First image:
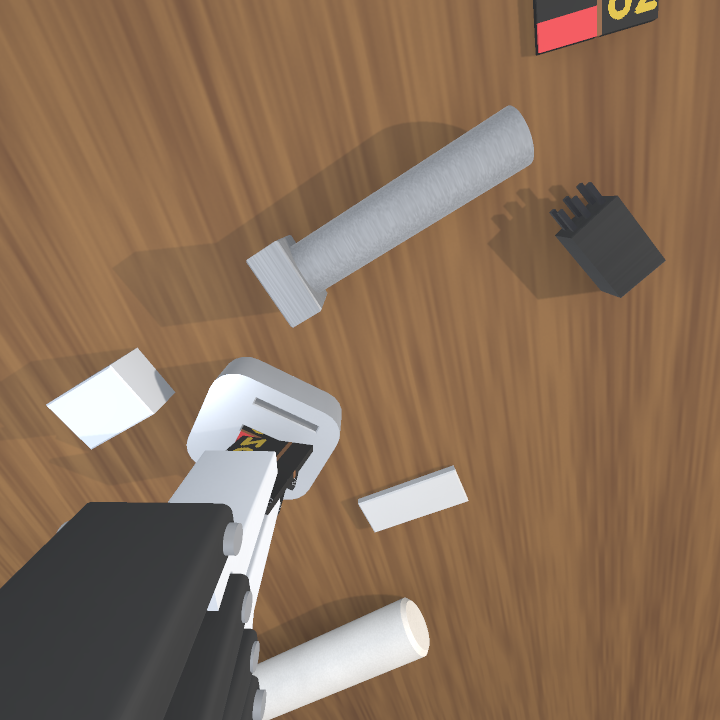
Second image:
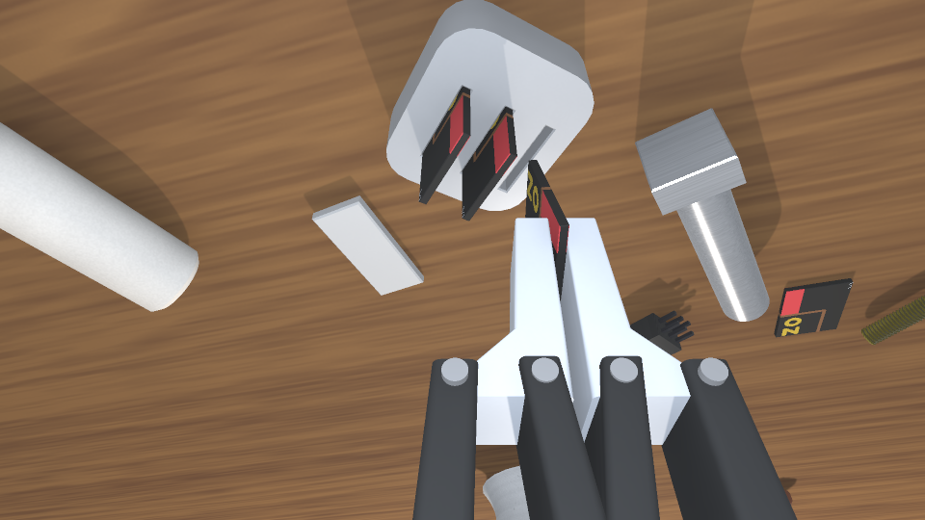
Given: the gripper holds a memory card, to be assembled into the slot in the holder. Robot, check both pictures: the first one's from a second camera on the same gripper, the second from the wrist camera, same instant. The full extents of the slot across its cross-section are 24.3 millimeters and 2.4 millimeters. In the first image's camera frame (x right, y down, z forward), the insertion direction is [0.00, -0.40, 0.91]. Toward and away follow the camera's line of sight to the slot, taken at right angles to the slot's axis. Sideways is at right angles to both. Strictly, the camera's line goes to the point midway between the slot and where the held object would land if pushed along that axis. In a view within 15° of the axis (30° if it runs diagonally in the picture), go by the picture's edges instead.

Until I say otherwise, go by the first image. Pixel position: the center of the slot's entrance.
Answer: [286, 415]
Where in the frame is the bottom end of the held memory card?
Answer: [277, 442]
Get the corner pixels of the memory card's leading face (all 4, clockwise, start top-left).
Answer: [243, 435], [313, 444], [313, 450], [243, 441]
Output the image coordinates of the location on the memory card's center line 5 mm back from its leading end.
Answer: [270, 450]
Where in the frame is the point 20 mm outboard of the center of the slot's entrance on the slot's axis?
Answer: [275, 447]
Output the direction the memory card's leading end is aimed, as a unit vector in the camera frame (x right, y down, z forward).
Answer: [0.22, -0.29, 0.93]
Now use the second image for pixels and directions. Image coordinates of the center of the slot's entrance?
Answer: [525, 160]
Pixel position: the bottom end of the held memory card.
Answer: [529, 202]
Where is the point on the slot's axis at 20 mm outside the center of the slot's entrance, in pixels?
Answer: [530, 209]
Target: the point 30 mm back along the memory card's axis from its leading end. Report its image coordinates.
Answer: [557, 268]
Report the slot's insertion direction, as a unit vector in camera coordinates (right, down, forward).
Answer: [0.00, -0.74, 0.68]
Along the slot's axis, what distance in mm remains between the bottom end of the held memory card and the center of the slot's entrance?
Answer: 17 mm
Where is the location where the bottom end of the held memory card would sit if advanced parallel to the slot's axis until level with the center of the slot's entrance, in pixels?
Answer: [525, 161]
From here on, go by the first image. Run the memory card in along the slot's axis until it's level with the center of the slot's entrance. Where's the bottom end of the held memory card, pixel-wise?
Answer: [287, 415]
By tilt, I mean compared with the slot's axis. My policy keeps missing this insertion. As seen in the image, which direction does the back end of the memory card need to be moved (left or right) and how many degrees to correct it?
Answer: Right, 14 degrees
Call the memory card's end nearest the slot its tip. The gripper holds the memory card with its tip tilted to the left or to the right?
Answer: The tip is tilted to the right.
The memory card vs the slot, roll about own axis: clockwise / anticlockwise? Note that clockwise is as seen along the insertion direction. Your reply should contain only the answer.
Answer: Anticlockwise
